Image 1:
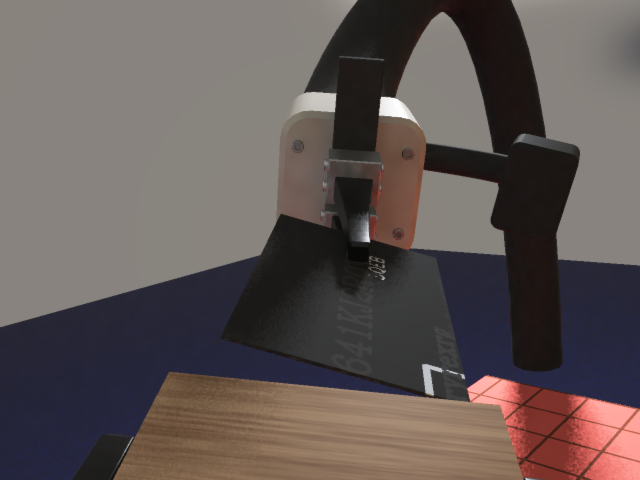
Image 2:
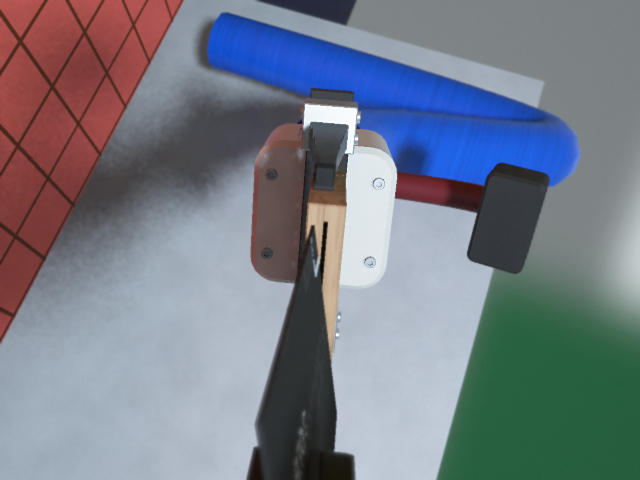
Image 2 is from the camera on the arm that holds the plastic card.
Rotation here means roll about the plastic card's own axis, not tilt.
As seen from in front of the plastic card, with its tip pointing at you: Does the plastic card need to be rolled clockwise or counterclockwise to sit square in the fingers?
Counterclockwise
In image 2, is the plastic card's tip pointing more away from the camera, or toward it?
Away
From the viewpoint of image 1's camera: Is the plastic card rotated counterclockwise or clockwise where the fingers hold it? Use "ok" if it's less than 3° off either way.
Clockwise
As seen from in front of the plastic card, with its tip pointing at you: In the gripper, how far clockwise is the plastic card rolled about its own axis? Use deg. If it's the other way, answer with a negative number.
11
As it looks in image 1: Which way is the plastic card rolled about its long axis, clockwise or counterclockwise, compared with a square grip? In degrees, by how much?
Clockwise, 11°
